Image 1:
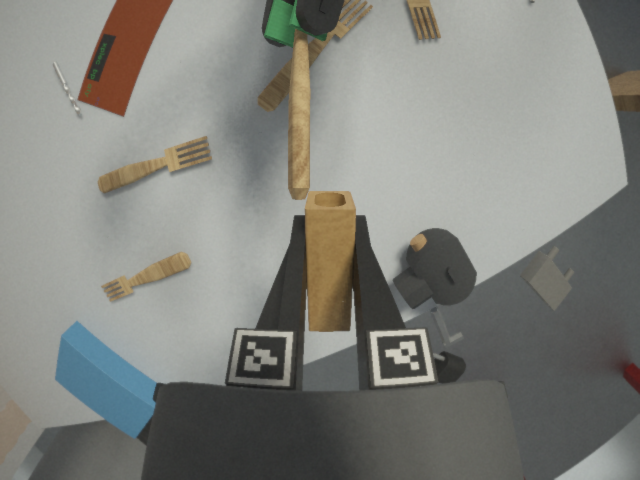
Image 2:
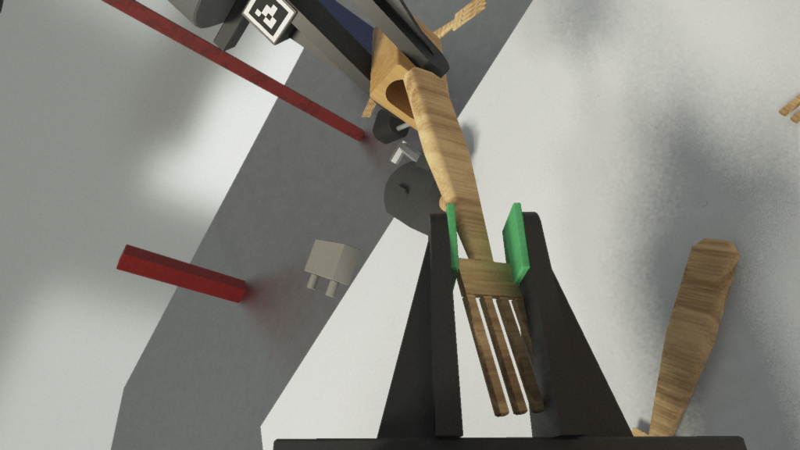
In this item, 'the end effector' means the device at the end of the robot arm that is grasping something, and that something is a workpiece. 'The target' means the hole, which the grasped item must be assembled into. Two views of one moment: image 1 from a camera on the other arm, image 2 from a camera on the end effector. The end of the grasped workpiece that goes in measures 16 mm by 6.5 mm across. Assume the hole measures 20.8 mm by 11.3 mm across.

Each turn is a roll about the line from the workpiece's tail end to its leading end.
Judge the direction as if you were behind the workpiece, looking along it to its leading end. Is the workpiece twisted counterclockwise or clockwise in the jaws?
clockwise
